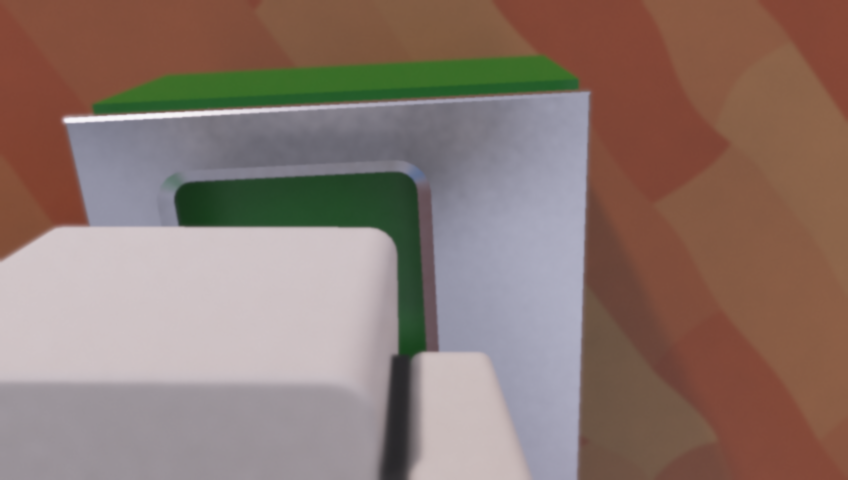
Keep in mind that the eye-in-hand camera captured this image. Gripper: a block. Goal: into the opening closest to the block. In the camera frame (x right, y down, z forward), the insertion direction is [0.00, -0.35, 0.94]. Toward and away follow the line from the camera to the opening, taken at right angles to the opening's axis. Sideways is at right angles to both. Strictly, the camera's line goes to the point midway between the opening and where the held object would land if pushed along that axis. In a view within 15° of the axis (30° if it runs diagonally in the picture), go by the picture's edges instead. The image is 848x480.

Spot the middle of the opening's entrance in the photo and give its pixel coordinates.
(305, 292)

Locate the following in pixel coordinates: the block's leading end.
(233, 383)

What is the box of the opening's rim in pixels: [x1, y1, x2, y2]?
[167, 172, 428, 398]

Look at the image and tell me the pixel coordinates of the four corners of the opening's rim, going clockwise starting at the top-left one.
(167, 185), (416, 172), (428, 388), (207, 398)

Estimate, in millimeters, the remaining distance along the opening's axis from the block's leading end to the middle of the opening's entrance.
33.7 mm

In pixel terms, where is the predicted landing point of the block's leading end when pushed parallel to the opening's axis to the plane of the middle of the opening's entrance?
(289, 262)

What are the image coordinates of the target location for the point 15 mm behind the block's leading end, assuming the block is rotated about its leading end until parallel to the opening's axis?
(190, 476)

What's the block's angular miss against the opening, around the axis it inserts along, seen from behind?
2.9 degrees clockwise

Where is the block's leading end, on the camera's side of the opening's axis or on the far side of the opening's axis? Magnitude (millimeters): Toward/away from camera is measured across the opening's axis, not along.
Camera's side, 3.7 mm

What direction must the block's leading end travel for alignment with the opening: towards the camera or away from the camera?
Away

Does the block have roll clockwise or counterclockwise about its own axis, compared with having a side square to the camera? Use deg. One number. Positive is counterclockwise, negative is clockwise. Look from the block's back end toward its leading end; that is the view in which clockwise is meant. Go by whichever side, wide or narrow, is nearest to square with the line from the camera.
28.1

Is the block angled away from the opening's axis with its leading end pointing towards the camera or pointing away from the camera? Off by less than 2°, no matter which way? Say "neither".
neither

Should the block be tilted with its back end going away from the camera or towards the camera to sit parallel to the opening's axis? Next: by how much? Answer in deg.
Away, 1.0°

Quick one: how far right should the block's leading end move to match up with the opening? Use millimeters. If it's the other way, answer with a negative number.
3.9
